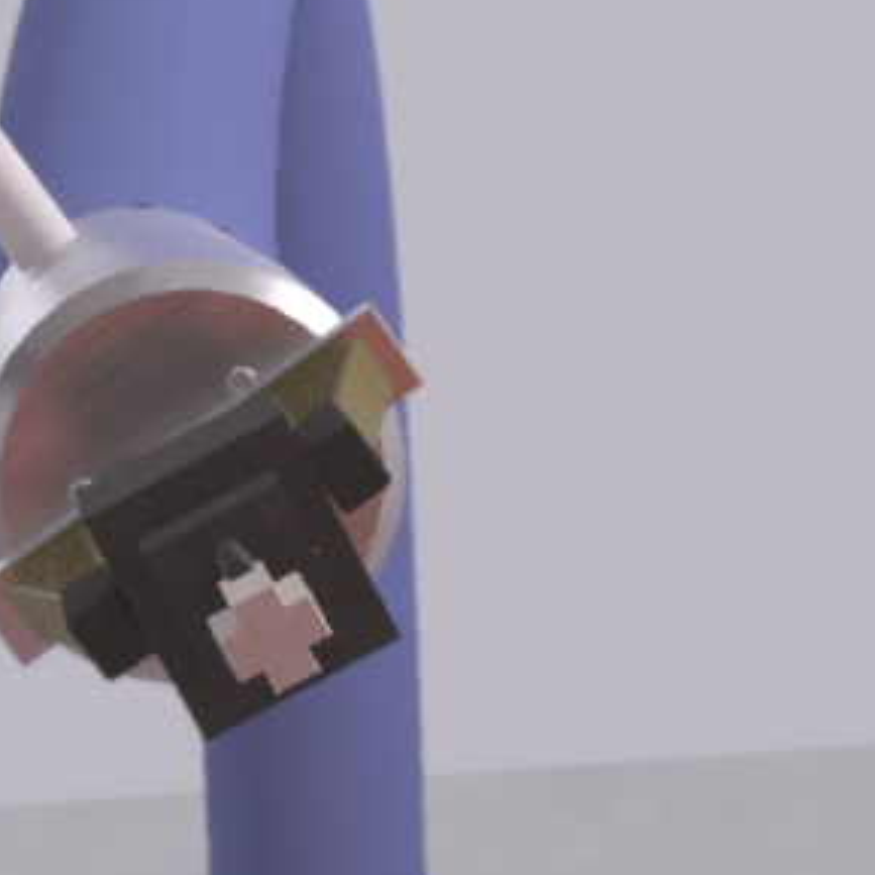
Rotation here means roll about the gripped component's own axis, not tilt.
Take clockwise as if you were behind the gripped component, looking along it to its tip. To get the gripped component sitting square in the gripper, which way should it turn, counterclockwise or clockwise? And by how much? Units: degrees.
clockwise, 8°
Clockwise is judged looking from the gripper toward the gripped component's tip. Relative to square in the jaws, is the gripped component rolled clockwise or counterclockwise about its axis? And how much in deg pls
counterclockwise, 8°
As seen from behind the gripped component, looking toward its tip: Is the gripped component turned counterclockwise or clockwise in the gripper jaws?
counterclockwise
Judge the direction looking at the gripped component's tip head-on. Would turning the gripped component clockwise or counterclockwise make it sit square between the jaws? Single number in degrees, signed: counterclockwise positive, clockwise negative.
8
